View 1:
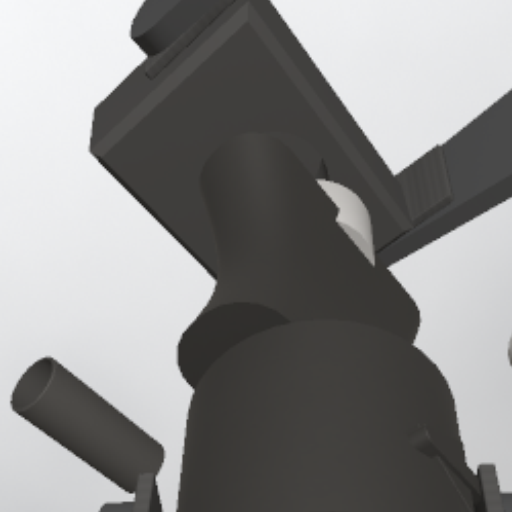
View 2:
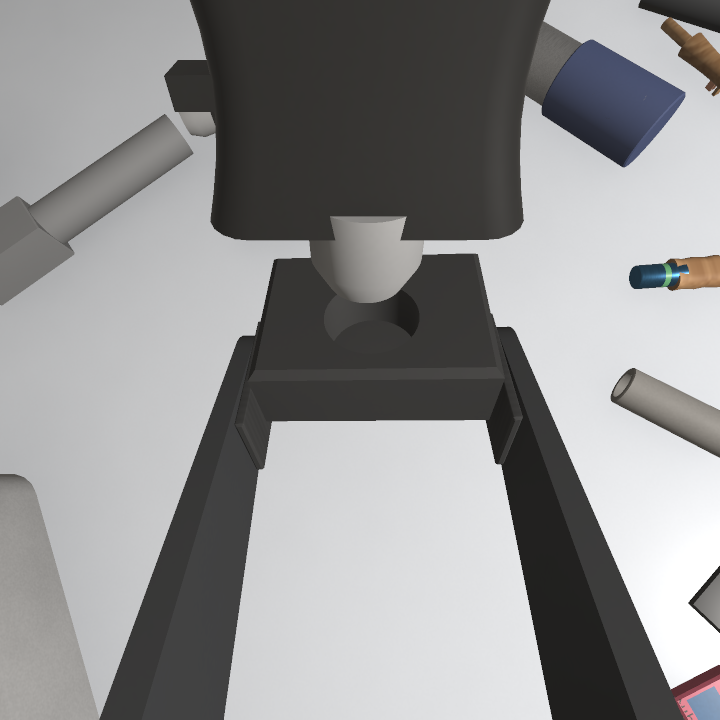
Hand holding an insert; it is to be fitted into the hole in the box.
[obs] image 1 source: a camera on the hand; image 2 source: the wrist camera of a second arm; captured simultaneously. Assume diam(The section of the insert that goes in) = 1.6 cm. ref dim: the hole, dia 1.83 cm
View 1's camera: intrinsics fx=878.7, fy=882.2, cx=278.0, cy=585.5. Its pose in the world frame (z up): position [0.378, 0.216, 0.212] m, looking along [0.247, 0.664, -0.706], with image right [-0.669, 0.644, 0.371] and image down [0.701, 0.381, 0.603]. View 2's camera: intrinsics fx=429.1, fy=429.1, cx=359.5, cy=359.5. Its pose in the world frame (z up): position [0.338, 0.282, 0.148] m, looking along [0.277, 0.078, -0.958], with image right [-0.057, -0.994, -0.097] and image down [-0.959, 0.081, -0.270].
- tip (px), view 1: (316, 216)
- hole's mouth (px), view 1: (273, 188)
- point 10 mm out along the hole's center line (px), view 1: (277, 222)
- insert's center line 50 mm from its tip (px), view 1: (321, 451)
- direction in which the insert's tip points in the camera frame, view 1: [0.01, -0.79, 0.61]
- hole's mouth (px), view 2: (371, 315)
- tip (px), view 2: (365, 278)
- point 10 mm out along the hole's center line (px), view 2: (369, 276)
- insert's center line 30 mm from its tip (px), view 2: (369, 38)
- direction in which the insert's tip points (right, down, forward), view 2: [0.00, 0.65, 0.76]
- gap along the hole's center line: 1.56 cm
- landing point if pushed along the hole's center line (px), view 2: (369, 342)
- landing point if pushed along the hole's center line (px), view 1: (306, 164)

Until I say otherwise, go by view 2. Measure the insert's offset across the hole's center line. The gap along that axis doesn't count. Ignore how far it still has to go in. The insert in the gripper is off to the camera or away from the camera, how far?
To the camera, 6.6 mm.

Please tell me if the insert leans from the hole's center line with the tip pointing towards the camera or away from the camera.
towards

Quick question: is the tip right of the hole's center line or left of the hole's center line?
left

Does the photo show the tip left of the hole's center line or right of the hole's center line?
left

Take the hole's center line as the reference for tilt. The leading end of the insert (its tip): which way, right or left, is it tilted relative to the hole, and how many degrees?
Left, 3°
